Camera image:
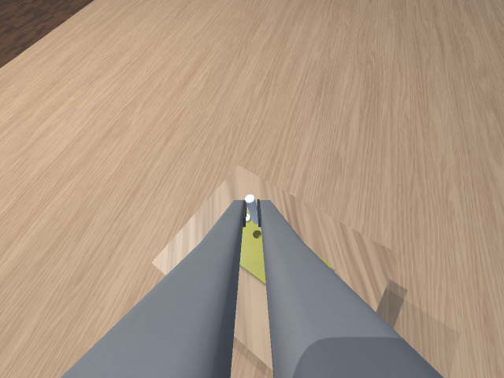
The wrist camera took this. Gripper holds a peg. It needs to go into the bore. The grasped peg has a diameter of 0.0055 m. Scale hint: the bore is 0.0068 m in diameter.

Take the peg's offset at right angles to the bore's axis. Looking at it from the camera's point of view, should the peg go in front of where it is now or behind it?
behind
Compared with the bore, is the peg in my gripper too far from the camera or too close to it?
It's too close to the camera.
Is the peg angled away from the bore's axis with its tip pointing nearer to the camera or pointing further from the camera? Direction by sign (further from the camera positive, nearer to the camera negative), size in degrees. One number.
-2
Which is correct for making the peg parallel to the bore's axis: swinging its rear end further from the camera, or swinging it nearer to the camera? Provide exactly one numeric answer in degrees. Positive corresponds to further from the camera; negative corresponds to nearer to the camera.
-2
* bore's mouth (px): (257, 234)
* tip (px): (256, 220)
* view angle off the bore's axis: 19°
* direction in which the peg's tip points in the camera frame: [0.14, 0.53, 0.84]
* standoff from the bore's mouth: 33.6 mm
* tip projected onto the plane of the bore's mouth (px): (259, 237)
